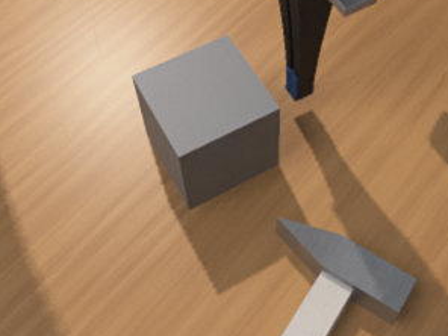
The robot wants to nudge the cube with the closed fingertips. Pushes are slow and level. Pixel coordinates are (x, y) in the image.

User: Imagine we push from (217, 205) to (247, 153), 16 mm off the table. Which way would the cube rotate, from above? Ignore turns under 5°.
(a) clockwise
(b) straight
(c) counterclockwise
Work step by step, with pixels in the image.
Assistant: In the image, it goes mostly up.
The center of mass is at (208, 122). Projected to the push's height, it's at (210, 134).
The push's line passes right of the center of mass.
Pushing up, right of the center of mass, turns it counterclockwise.
Answer: c
